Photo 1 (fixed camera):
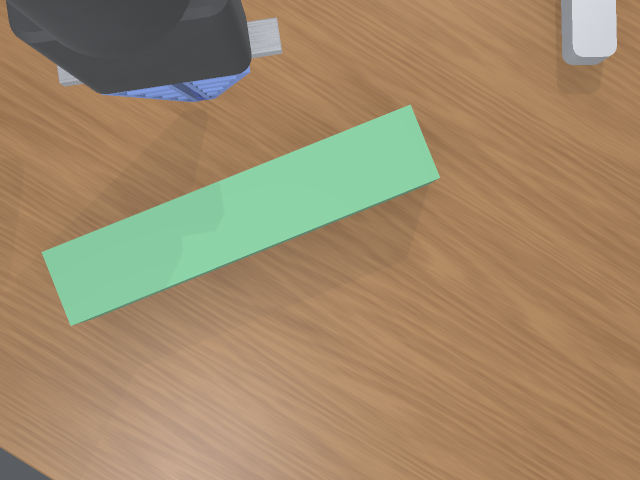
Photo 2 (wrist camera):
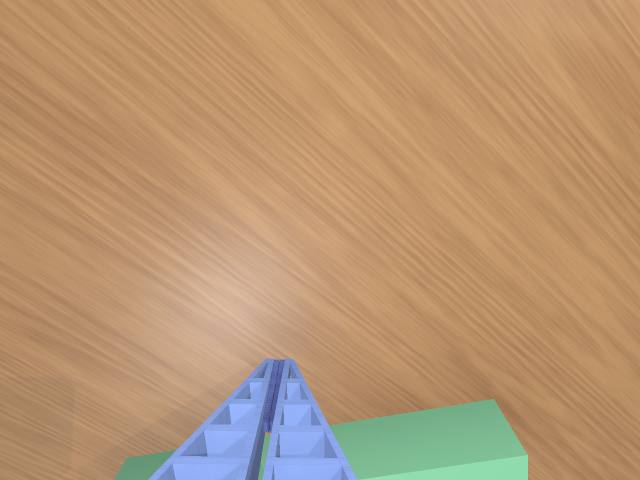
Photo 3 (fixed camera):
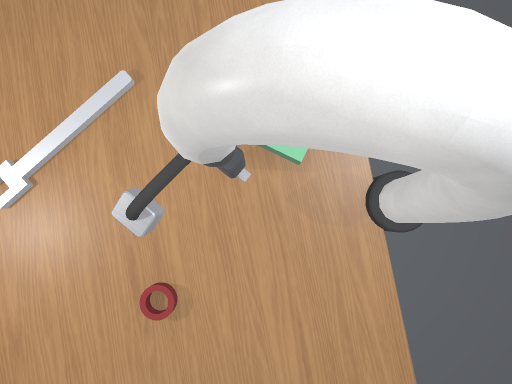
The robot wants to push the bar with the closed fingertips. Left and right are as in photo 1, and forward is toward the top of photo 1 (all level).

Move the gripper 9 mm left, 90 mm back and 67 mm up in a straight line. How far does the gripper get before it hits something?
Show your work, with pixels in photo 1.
Path of the gripper's tip: (202, 95) to (147, 273)
Height above the table: 7 mm to 74 mm
Nothing is in the way.
Answer: All the way
